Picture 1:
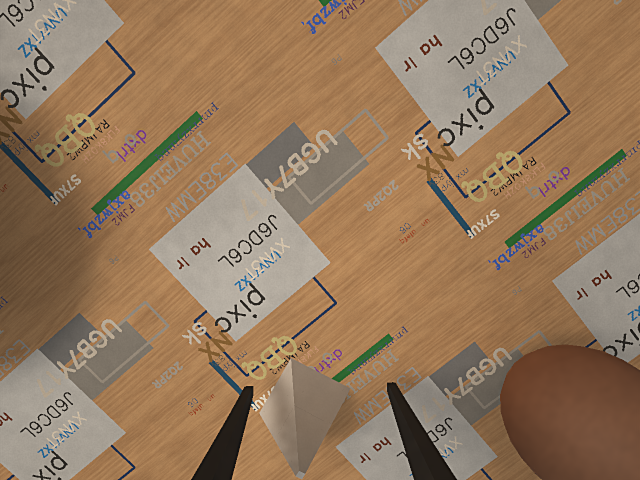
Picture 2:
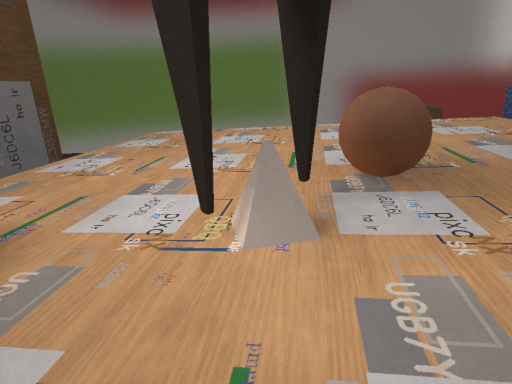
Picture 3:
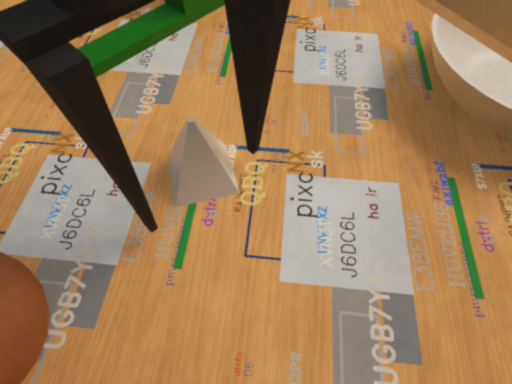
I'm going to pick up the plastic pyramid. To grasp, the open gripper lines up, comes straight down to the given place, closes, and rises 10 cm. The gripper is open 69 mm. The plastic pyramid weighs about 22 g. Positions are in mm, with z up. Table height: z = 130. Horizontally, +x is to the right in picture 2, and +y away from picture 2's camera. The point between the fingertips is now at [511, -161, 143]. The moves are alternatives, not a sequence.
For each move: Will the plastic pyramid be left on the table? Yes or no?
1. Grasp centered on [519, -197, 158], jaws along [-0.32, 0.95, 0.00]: No
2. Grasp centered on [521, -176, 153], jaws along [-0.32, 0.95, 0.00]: No
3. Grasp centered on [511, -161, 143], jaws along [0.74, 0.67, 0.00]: Yes
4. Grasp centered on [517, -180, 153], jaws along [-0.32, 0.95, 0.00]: No
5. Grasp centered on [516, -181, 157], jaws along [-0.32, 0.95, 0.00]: No
